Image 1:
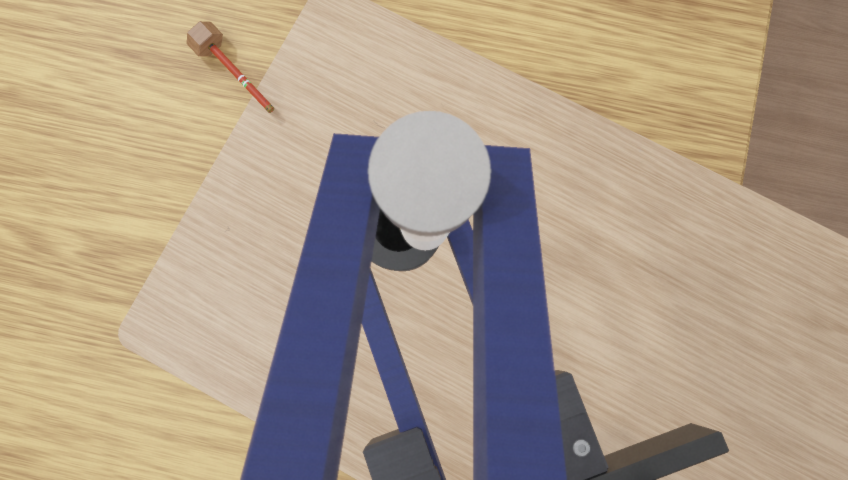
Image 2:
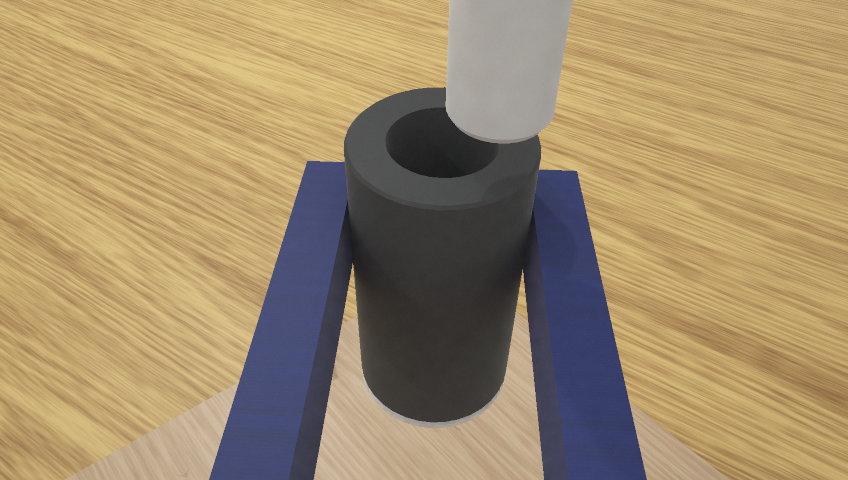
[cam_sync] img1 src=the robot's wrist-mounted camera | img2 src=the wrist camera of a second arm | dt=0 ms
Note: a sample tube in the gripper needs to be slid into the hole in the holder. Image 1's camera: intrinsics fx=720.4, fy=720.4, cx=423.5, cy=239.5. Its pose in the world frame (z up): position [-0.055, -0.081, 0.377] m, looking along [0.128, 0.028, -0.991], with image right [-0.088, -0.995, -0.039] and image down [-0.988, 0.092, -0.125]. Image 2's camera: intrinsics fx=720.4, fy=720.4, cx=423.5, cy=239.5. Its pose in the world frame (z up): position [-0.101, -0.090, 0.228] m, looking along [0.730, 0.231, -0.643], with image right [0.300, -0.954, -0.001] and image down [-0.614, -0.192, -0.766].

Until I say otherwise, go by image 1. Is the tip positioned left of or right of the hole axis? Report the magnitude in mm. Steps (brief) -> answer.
Tip at (425, 226), hole at (398, 225)
Gap along the axis ≈ 6.8 mm
Pushed straight in, it lands at (424, 228)
Its miss has a component of 26.1 px right
Scale that way ≈ 3.58 px/mm
Offset = 26.1 / 3.58 = 7.3 mm
Answer: right, 7.3 mm
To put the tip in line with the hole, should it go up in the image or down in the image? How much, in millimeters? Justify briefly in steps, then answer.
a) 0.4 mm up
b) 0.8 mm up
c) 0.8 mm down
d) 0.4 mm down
Tip at (425, 226), hole at (398, 225)
Gap along the axis ≈ 6.8 mm
Pushed straight in, it lands at (424, 228)
Its miss has a component of 3.0 px down in the image
Scale that way ≈ 3.57 px/mm
Offset = 3.0 / 3.57 = 0.8 mm
Answer: b
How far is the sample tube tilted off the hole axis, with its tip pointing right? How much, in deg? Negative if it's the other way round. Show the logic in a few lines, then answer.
Tip at (425, 226)
50 mm back along its center line: (426, 210)
If it were straight, that would be at (427, 210)
The difference has a component of 1.4 px left
At about 4.98 px/mm, that's 1.4 / 4.98 = 0.3 mm
Its back end leans asin(0.3 / 50) = 0° that way
Answer: 0
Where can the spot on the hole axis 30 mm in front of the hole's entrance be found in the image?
(395, 217)
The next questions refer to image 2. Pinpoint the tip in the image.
(499, 113)
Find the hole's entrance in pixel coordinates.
(442, 140)
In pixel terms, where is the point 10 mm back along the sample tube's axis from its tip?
(506, 37)
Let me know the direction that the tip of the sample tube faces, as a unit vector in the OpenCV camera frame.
[-0.01, 0.71, 0.71]
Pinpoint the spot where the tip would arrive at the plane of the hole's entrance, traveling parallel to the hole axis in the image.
(494, 158)
